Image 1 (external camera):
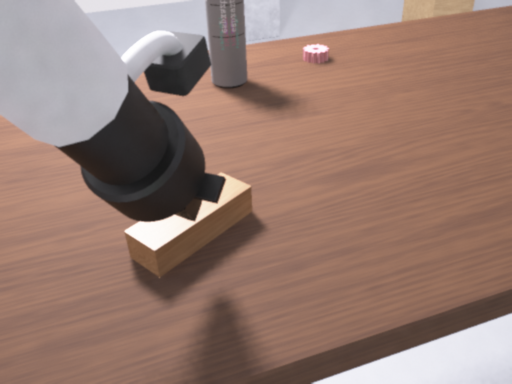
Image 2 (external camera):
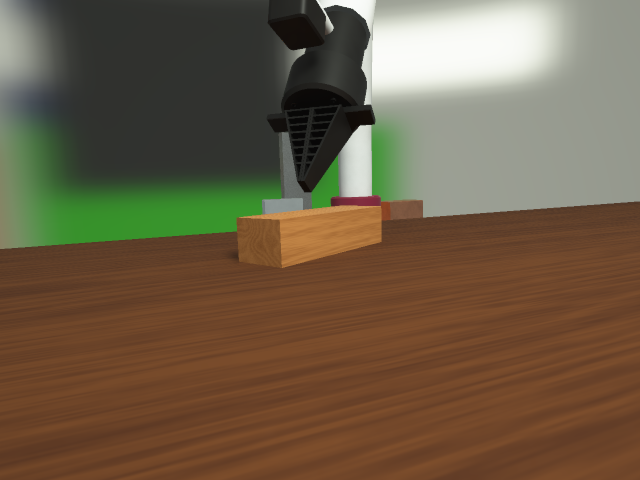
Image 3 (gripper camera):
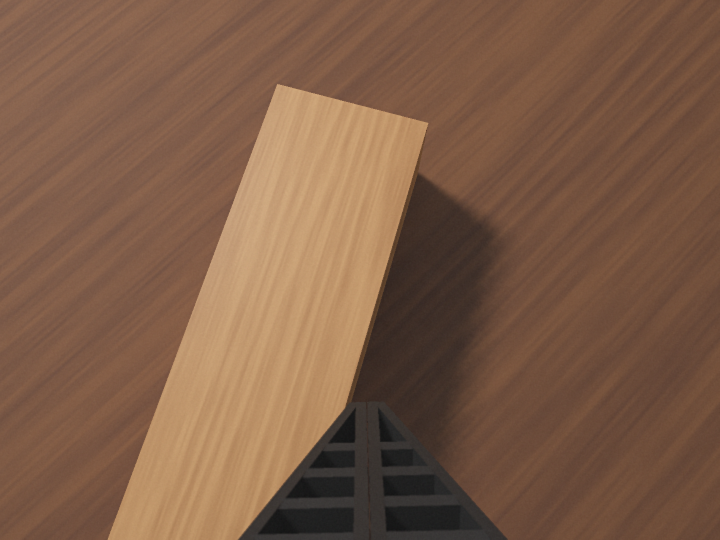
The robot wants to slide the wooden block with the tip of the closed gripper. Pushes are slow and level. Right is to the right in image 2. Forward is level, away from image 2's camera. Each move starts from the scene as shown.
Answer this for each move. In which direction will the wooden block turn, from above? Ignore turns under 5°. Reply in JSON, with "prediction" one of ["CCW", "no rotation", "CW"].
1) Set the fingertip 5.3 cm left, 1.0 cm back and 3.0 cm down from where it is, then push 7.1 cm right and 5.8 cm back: {"prediction": "CCW"}
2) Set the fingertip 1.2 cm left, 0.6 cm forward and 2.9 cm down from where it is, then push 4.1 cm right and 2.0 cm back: {"prediction": "CW"}
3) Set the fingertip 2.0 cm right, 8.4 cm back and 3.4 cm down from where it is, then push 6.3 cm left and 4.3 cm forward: {"prediction": "CW"}
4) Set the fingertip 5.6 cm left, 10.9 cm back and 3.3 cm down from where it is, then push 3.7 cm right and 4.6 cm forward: {"prediction": "no rotation"}
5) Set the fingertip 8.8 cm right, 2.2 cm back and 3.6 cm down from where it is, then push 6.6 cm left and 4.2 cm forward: {"prediction": "CCW"}
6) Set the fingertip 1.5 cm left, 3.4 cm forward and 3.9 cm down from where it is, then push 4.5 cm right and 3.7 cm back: {"prediction": "CW"}
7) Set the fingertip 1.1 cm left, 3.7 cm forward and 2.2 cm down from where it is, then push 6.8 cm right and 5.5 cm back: {"prediction": "CW"}
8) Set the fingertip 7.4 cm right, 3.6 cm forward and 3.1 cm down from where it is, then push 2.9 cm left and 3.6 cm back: {"prediction": "no rotation"}
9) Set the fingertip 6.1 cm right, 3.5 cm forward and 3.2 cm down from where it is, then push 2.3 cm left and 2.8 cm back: {"prediction": "no rotation"}
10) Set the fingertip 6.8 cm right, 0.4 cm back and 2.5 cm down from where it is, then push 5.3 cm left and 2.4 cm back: {"prediction": "CCW"}
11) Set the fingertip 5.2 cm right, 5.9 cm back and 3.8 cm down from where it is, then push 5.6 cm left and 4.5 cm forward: {"prediction": "CCW"}
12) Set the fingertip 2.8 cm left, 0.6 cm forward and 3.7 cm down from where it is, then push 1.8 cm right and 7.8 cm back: {"prediction": "CCW"}
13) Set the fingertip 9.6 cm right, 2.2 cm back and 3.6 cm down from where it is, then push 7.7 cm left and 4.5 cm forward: {"prediction": "CCW"}
